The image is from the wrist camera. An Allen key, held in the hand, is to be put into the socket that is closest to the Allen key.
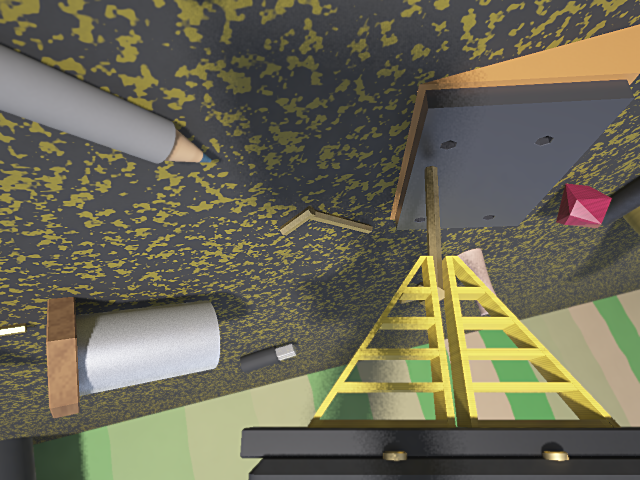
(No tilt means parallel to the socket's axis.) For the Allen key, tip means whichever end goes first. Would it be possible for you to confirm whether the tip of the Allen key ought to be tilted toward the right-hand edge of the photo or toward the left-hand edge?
It ought to be tilted toward the left-hand edge.
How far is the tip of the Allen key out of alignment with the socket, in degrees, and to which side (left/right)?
5 degrees, right
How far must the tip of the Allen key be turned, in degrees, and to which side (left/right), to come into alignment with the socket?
5 degrees, left
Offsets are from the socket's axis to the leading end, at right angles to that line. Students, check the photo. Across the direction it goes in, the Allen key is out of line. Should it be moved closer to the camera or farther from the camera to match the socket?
Closer
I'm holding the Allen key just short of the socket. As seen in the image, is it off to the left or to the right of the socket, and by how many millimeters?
To the left, 5.8 mm
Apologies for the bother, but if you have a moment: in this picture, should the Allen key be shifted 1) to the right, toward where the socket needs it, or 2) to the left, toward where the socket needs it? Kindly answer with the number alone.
1
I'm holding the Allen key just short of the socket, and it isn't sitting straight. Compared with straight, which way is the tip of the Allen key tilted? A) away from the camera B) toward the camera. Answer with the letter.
B
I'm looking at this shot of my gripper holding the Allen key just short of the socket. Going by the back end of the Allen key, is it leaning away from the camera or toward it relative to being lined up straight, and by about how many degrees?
Away from the camera, 8°
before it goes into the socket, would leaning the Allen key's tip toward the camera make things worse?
yes
